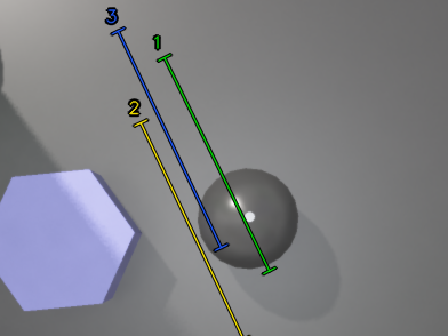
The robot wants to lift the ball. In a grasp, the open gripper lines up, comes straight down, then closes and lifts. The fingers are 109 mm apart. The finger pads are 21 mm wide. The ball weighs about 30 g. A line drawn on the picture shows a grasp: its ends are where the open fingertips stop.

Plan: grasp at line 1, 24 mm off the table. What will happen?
It's held firmly, and lifts cleanly.
